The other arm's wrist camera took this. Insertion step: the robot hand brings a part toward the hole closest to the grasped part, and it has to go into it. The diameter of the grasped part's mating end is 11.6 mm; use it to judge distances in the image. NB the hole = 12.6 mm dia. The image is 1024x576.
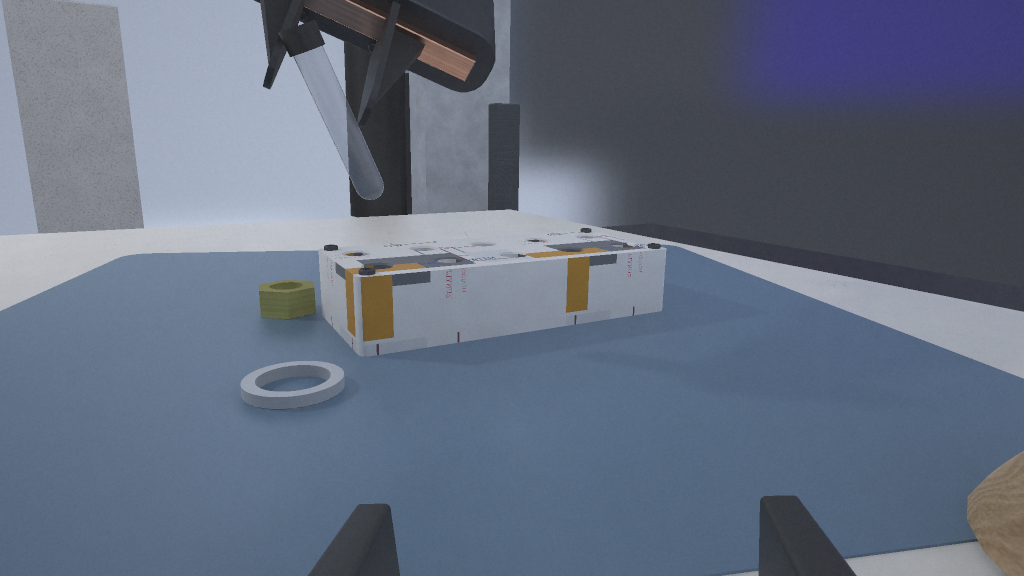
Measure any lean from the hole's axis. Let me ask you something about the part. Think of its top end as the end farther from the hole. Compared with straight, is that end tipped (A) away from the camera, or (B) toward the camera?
B

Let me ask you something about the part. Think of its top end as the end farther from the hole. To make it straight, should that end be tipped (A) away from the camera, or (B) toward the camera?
A

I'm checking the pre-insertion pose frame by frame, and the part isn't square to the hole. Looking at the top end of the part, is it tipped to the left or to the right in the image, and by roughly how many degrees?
To the left, about 22°

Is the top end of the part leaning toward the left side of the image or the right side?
Left side
